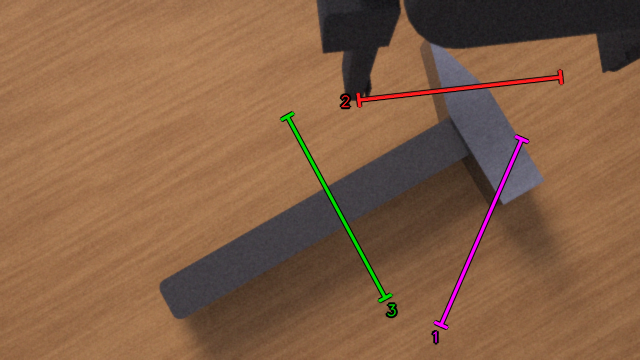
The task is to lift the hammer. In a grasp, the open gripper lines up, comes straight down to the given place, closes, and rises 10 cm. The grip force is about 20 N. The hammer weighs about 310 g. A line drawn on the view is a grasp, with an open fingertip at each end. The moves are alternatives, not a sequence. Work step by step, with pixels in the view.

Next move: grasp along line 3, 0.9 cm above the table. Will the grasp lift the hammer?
Open fingertips: (287, 116) and (385, 297)
Way in: clear.
The fingers overlap it by 0.7 cm from their tips.
Width at the pads: 2.0 cm
Once gripped, the pads press on it head-on.
Weight: about 310 g
Center of mass: (461, 141), 6.9 cm horizontally from the middle of where it's gripped
The pads can hold that.
Answer: Yes

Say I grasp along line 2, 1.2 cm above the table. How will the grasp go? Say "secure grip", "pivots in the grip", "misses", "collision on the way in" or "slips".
Open fingertips: (358, 100) and (560, 77)
Way in: clear.
The fingers overlap it by 1.0 cm from their tips.
Width at the pads: 2.4 cm
Once gripped, the pads press on it about 10° from head-on.
Weight: about 310 g
Center of mass: (461, 141), 2.6 cm horizontally from the middle of where it's gripped
The pads can hold that.
Answer: secure grip
